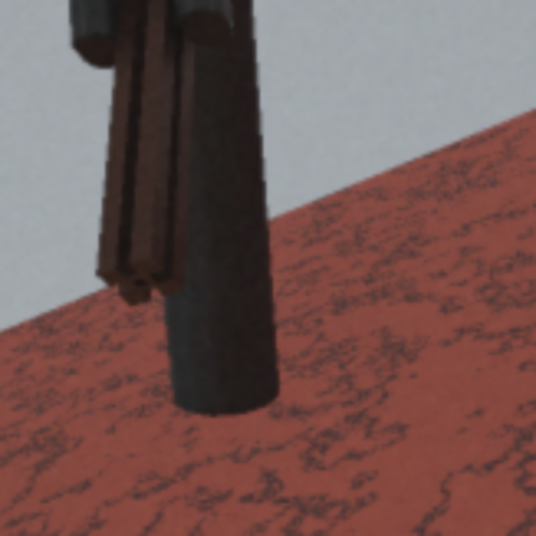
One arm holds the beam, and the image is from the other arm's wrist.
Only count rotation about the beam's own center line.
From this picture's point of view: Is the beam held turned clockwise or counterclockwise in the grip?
counterclockwise
